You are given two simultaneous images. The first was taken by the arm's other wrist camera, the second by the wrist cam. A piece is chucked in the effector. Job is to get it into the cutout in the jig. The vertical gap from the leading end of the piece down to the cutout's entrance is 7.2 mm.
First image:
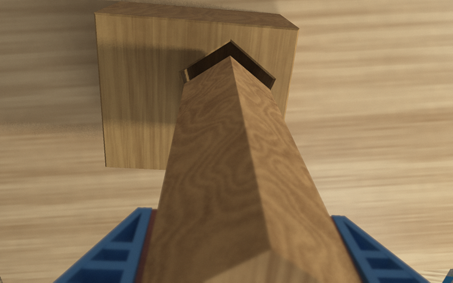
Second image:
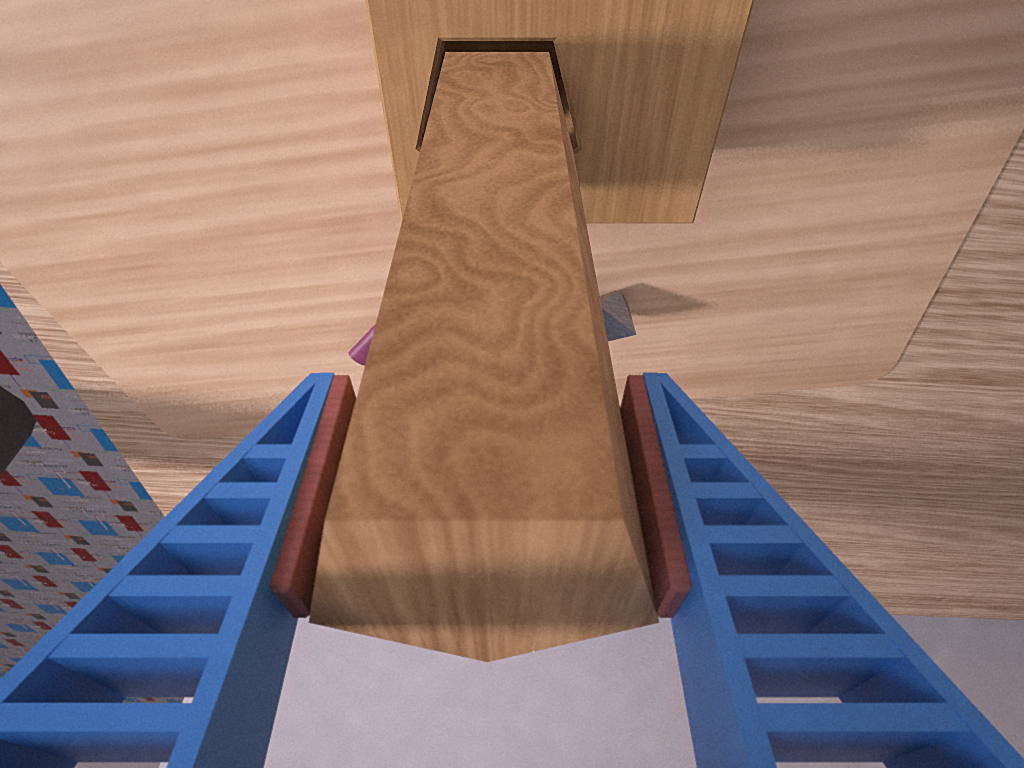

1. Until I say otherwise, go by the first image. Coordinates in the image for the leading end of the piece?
x=226, y=99

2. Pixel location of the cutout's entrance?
x=226, y=90

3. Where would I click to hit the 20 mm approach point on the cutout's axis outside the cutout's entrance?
x=228, y=105

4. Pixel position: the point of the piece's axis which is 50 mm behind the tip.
x=232, y=149

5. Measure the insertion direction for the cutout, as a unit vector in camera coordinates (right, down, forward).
[-0.04, -0.44, 0.90]

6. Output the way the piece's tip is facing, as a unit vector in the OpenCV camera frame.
[-0.04, -0.44, 0.90]

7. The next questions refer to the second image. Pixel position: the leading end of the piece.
x=498, y=124

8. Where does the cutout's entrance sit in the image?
x=498, y=121

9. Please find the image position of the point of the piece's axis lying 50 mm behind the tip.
x=494, y=231

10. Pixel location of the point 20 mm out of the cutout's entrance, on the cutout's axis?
x=497, y=154

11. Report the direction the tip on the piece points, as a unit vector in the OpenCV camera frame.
[0.00, -0.72, 0.69]

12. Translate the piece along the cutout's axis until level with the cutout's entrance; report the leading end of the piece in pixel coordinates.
x=498, y=113

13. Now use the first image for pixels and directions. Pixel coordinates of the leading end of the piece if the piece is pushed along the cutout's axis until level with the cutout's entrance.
x=225, y=94

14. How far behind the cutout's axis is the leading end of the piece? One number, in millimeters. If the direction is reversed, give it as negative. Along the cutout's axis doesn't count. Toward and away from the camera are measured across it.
+2

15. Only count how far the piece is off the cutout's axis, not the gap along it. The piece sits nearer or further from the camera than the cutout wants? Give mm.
Further, 2 mm.
